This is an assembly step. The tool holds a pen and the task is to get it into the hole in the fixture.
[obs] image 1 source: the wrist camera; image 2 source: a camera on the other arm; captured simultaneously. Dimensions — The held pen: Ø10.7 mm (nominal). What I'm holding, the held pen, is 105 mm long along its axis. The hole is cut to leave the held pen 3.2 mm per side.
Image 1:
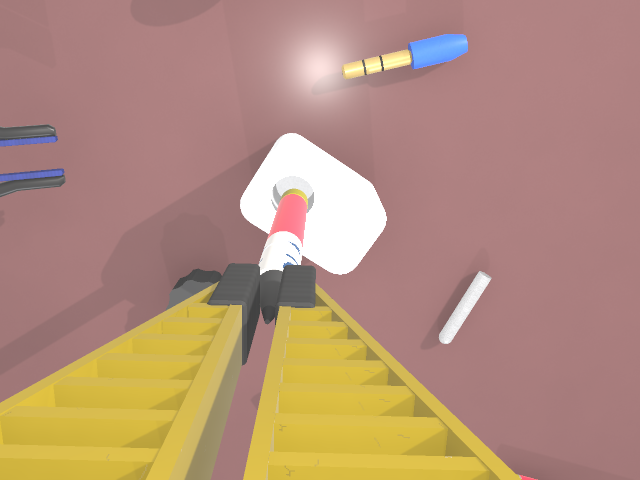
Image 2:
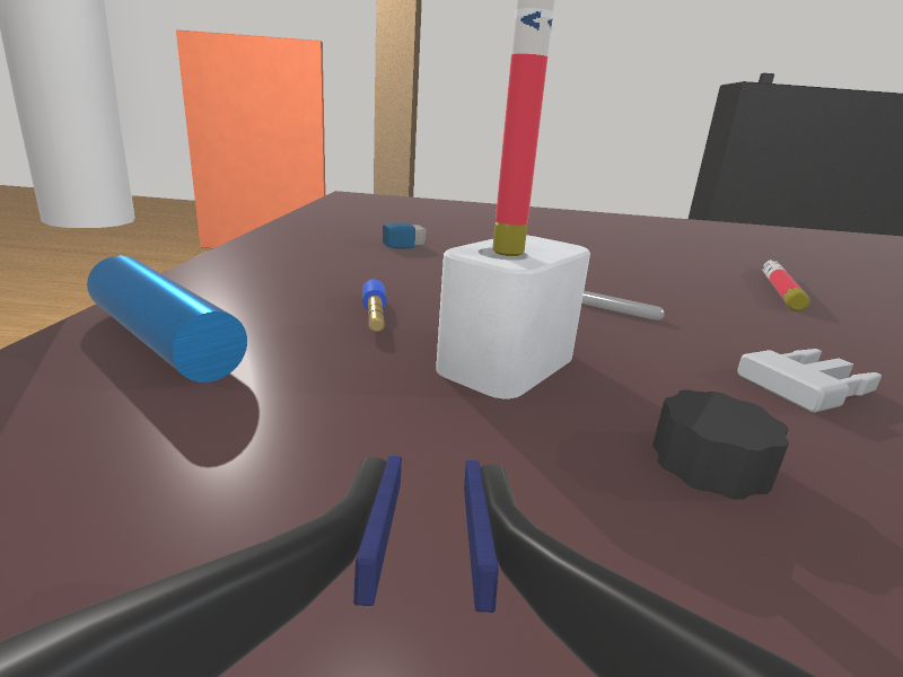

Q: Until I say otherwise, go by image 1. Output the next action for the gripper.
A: It's lined up and straight, so slide it straight in.
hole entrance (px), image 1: (292, 197)
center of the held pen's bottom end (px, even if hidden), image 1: (294, 201)
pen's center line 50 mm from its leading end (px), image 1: (285, 239)
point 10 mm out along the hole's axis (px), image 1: (291, 203)
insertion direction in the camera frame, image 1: [0.00, -0.31, 0.95]
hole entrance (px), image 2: (503, 253)
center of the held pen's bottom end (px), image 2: (508, 253)
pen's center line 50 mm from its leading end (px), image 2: (525, 89)
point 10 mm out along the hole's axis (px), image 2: (506, 223)
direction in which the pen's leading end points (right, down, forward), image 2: [-0.07, 0.92, 0.39]
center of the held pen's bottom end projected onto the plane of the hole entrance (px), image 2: (508, 253)
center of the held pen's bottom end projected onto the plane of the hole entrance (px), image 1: (294, 201)
